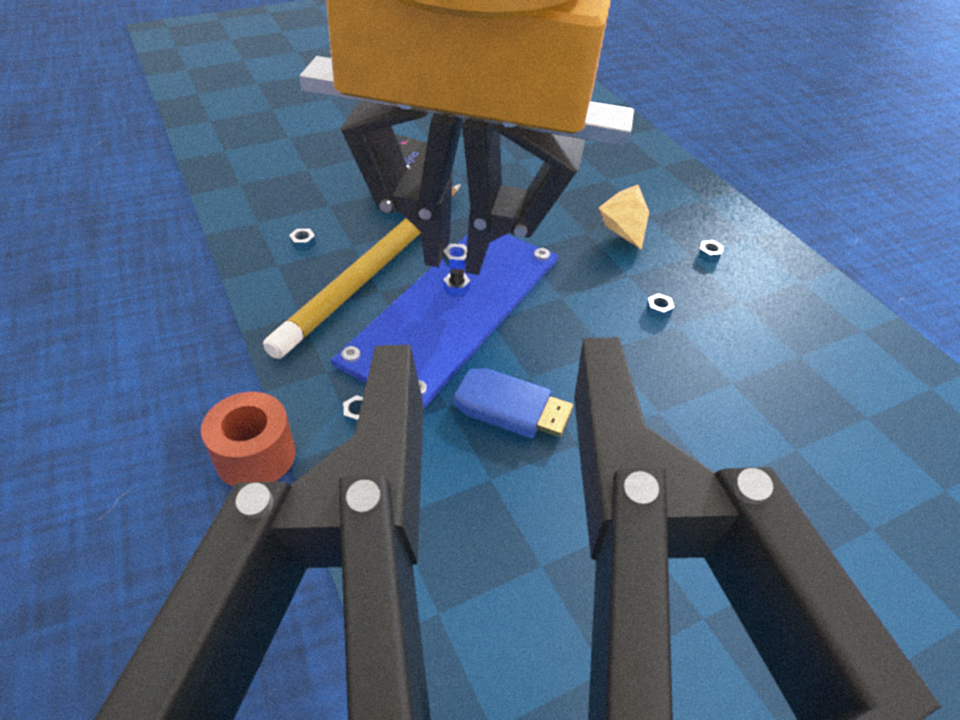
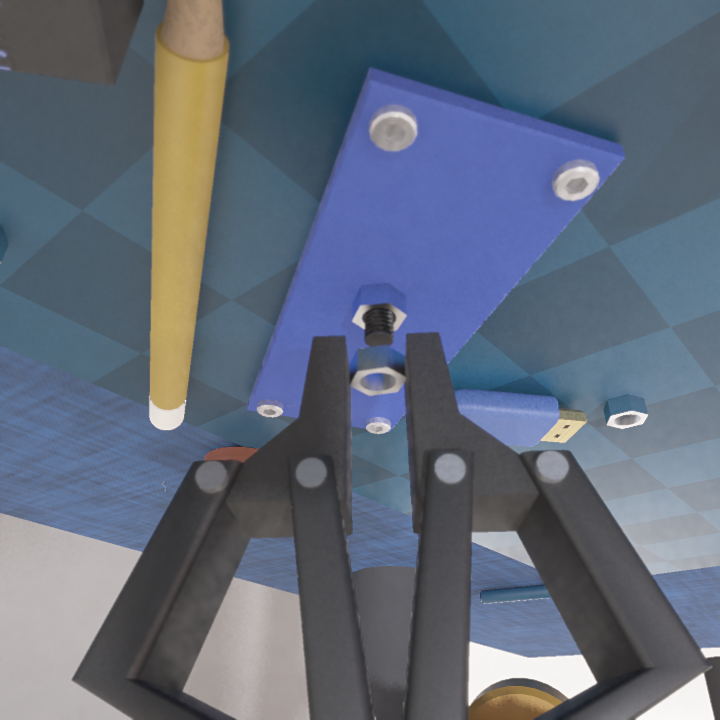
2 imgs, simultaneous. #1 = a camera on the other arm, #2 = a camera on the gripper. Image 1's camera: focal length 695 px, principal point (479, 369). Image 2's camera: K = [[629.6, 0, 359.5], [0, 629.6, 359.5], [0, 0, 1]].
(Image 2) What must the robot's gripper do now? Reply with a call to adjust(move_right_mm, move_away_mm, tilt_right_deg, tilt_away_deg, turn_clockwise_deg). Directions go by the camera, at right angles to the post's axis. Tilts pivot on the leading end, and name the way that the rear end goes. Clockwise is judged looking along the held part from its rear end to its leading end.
adjust(0.3, 0.0, -2, 0, 0)
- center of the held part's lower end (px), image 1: (456, 261)
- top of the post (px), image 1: (457, 269)
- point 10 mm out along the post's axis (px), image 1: (457, 250)
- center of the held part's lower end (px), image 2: (377, 358)
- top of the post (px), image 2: (379, 341)
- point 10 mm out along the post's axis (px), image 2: (378, 385)
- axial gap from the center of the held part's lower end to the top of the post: 4.1 mm
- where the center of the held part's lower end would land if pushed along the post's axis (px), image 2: (377, 341)
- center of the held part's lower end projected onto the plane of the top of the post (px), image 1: (456, 269)
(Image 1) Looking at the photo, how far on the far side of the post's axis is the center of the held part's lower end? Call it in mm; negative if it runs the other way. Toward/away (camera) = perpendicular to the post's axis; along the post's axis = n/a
0.1
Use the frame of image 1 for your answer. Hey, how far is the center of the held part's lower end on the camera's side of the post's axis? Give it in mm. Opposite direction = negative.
-0.1
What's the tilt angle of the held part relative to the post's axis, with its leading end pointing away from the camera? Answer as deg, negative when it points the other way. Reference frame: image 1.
0
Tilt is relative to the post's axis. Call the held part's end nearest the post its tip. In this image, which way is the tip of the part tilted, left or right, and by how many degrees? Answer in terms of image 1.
Left, 2 degrees
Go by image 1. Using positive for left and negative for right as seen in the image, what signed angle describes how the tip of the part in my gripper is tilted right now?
2°
